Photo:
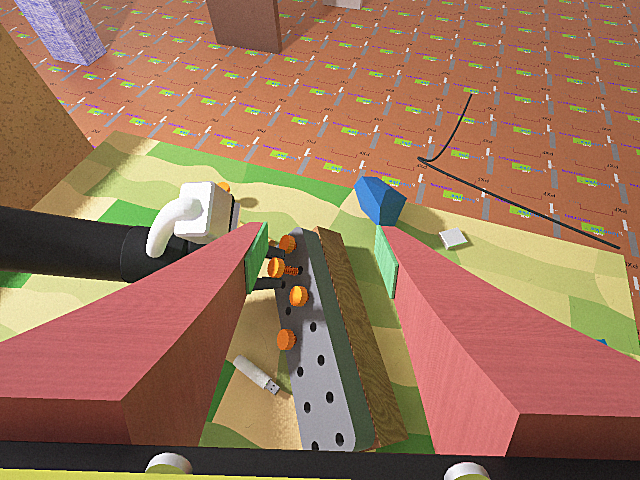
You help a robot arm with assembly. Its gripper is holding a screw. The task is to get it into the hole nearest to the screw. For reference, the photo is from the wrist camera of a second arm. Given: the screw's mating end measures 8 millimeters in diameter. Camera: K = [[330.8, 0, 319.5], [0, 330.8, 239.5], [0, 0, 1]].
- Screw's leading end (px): [296, 271]
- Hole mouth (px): [300, 270]
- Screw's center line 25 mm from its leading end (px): [275, 267]
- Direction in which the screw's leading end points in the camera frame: [0.74, 0.21, 0.64]
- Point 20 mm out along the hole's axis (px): [284, 267]
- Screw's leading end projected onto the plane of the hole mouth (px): [301, 272]
